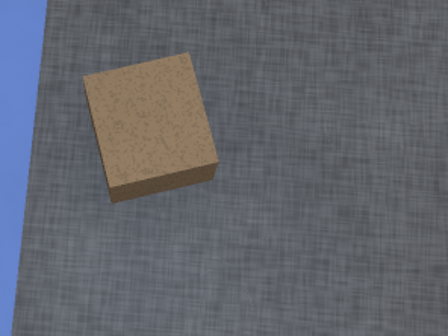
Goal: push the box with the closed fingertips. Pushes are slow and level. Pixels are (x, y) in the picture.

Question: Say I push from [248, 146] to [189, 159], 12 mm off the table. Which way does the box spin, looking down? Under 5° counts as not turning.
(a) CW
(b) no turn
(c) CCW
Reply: a
